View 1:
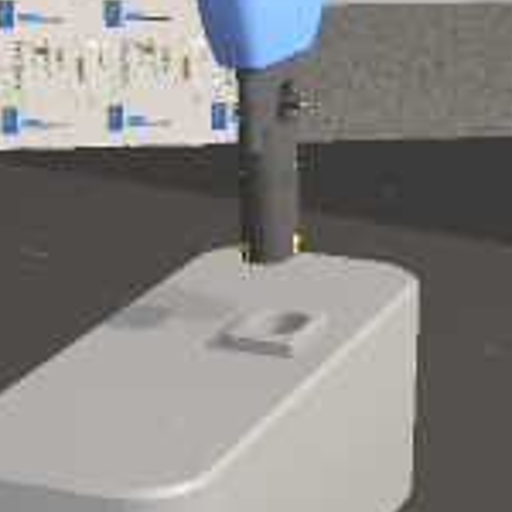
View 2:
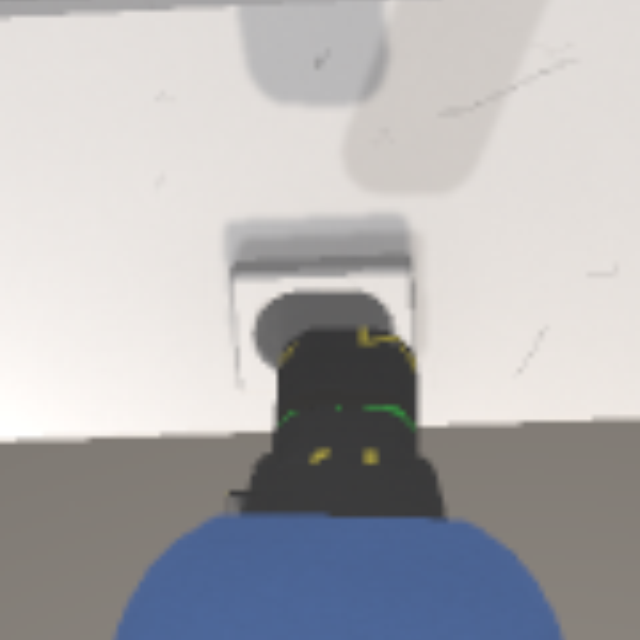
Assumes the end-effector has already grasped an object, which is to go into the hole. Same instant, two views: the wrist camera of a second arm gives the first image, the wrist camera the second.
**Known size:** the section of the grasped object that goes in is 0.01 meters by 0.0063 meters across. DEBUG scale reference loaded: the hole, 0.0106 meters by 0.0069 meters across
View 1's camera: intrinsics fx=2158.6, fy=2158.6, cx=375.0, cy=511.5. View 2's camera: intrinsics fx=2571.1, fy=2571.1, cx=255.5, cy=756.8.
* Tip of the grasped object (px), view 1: (270, 255)
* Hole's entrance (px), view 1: (277, 322)
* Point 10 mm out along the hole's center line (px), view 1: (278, 252)
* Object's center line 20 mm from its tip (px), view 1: (266, 110)
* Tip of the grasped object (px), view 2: (348, 365)
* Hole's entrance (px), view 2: (323, 333)
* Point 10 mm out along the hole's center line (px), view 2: (320, 398)
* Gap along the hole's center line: 8.8 mm
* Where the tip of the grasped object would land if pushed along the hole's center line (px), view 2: (349, 309)
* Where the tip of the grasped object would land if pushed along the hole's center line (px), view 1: (270, 316)
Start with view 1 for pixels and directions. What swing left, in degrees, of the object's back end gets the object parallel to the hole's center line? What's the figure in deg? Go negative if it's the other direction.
-2
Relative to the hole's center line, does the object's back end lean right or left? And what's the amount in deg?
2° left
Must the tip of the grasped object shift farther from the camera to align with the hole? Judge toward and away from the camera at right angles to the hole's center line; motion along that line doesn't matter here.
No
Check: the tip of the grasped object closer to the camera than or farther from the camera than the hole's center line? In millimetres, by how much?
2.6 mm farther
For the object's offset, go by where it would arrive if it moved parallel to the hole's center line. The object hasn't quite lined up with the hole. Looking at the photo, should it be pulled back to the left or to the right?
It should be pulled back to the right.
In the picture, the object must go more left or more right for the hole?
More right
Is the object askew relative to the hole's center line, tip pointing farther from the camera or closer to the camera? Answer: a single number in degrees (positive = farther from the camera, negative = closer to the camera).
-1
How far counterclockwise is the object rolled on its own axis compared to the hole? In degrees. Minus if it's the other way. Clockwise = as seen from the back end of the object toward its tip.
-4
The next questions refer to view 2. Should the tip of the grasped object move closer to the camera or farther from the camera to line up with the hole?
Farther
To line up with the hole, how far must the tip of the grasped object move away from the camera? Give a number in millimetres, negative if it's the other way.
2.1
